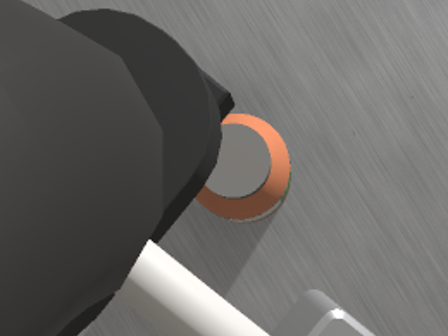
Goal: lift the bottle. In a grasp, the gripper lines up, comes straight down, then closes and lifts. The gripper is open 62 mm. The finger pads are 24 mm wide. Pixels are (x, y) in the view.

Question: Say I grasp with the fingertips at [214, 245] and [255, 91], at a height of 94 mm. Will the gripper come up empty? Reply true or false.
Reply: false
